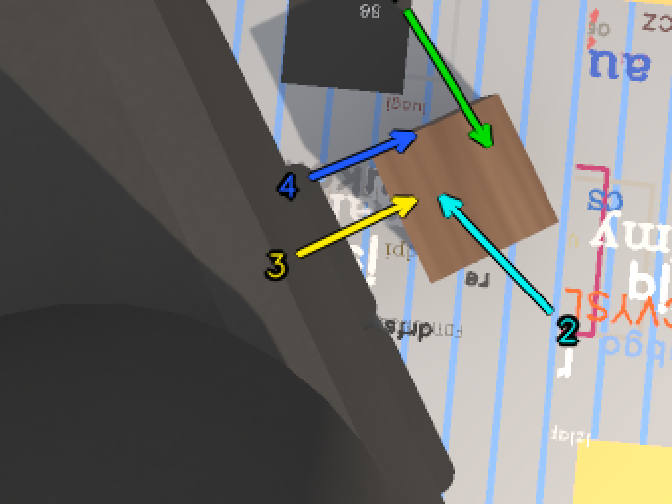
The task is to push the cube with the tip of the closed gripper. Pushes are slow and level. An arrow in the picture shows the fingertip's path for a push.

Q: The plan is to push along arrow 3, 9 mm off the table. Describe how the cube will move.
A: It slides along with almost no turn.
